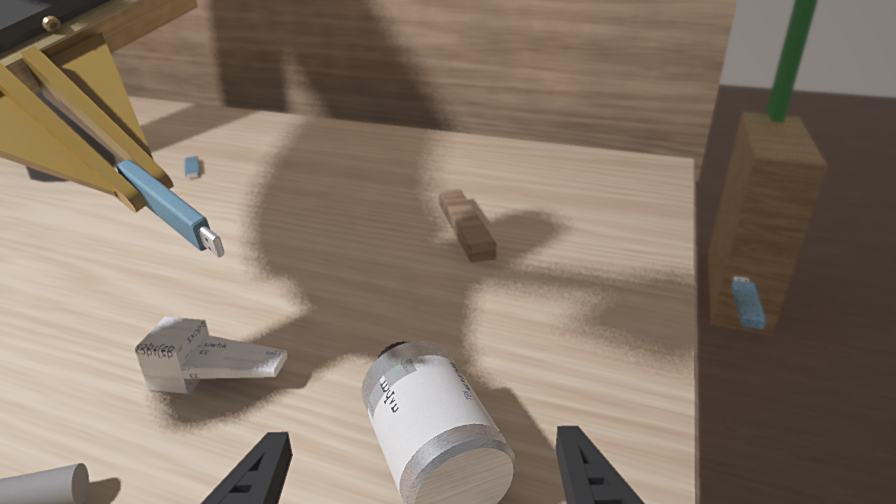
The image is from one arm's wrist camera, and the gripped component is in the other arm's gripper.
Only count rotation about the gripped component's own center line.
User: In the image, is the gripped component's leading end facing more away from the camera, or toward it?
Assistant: Toward
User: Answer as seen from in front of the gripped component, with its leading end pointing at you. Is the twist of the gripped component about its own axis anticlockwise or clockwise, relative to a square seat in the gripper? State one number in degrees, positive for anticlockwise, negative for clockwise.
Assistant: -6
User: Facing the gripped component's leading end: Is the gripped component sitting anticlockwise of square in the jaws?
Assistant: No
